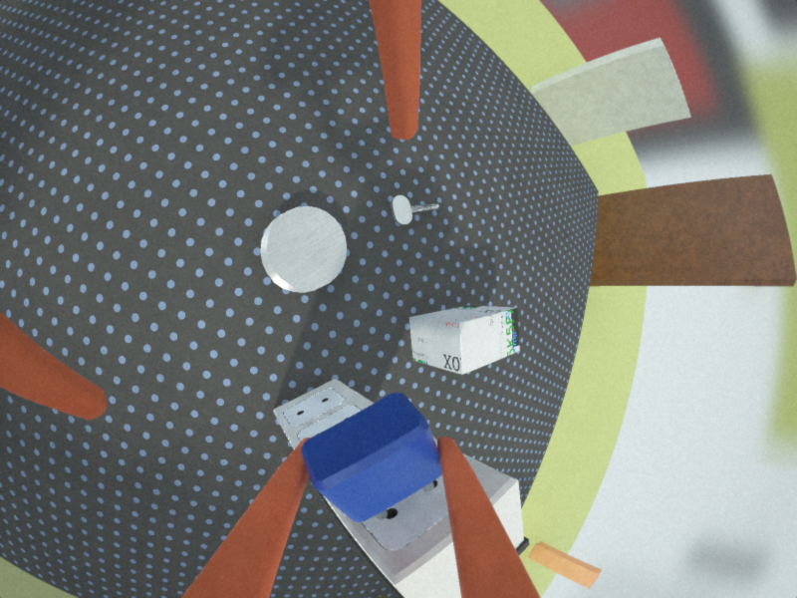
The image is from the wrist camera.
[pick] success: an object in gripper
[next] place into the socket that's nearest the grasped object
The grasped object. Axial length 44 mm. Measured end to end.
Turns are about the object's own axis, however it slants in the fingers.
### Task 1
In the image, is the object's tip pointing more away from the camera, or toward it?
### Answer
away
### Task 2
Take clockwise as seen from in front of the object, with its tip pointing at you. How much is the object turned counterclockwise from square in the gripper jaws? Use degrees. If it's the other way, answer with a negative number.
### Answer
-28
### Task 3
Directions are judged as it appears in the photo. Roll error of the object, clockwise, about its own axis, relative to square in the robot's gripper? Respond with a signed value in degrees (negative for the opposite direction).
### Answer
-28
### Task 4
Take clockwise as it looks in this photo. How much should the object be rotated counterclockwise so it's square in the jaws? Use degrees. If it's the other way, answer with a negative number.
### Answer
-28
